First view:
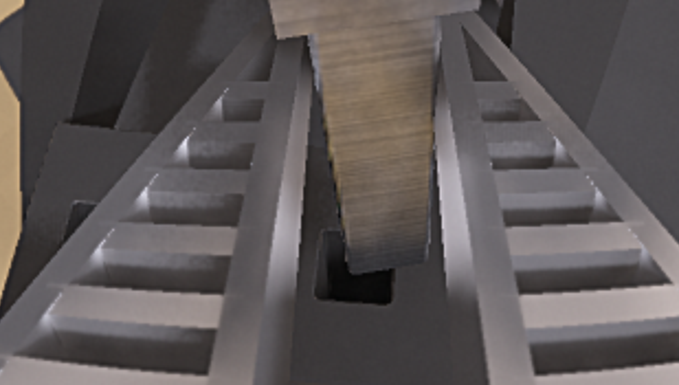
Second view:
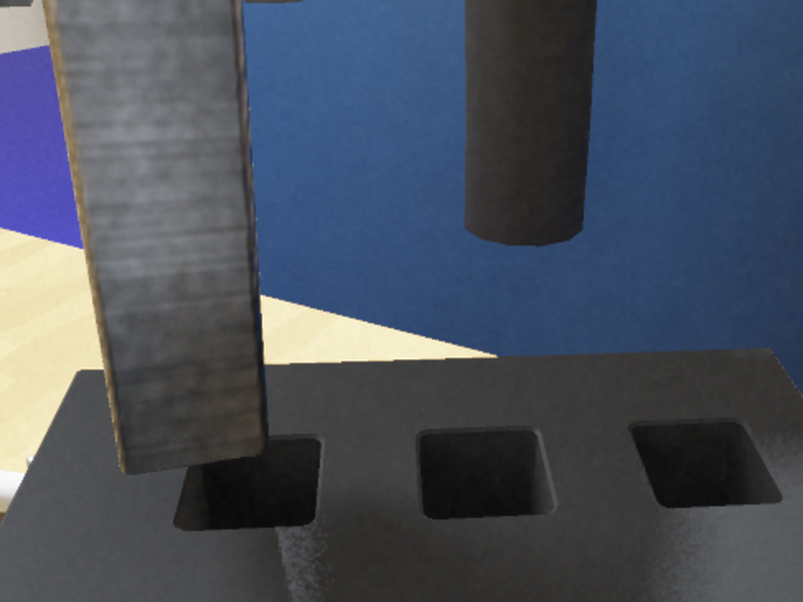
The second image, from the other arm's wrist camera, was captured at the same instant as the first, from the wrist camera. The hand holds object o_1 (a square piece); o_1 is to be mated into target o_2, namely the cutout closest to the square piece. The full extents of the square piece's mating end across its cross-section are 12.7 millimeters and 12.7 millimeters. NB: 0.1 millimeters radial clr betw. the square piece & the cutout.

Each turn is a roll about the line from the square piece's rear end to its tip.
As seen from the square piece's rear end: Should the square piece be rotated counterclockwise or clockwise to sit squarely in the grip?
clockwise
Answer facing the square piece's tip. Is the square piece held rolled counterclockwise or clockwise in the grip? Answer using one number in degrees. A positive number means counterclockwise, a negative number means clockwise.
-8.9
